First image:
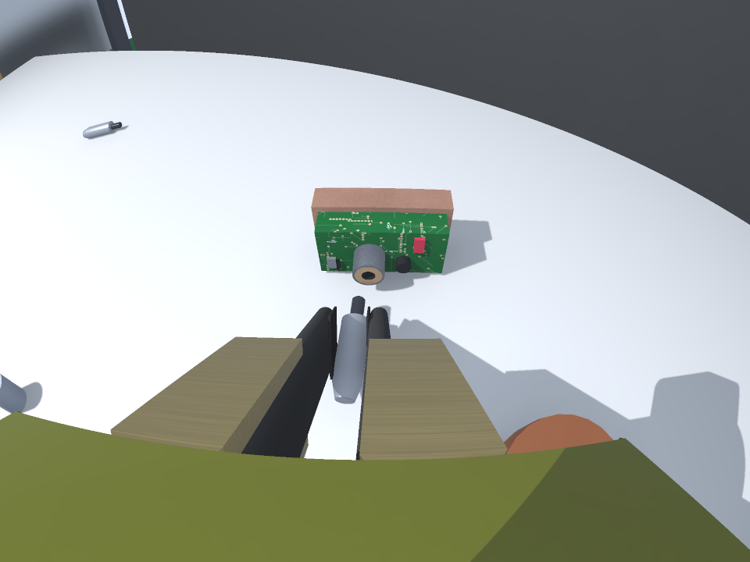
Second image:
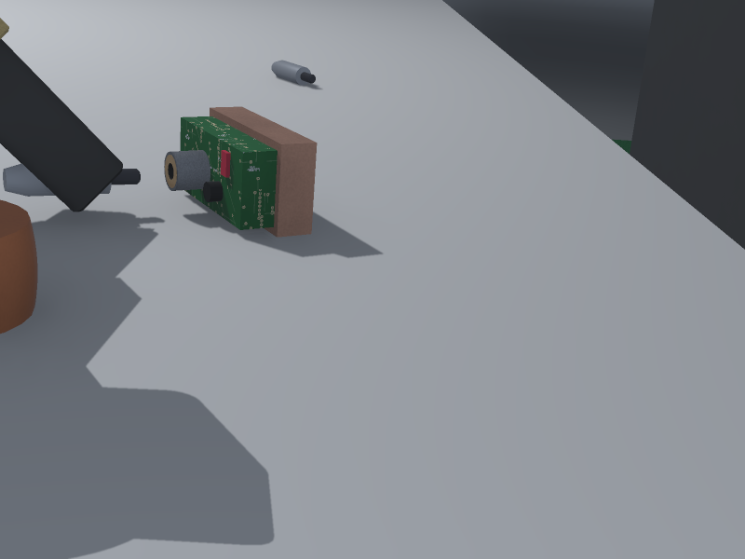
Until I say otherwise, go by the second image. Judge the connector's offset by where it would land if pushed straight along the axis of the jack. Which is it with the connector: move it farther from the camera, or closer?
Move it closer to the camera, 4 mm.
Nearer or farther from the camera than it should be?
farther
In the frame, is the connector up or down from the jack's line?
It's down from the line in the frame.
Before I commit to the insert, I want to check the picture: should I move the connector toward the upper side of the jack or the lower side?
Move it toward the upper side in the picture.
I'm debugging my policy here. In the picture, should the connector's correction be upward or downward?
Upward
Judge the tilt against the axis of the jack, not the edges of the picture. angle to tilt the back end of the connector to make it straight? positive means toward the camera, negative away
+3°
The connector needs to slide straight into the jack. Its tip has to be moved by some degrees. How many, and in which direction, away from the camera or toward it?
3 degrees, away from the camera.
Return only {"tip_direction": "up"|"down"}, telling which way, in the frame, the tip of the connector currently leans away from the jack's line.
{"tip_direction": "down"}
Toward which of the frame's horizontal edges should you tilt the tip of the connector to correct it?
Toward the top edge
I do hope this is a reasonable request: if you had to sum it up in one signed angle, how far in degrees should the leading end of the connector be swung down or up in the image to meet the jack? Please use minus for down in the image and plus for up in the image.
+2°
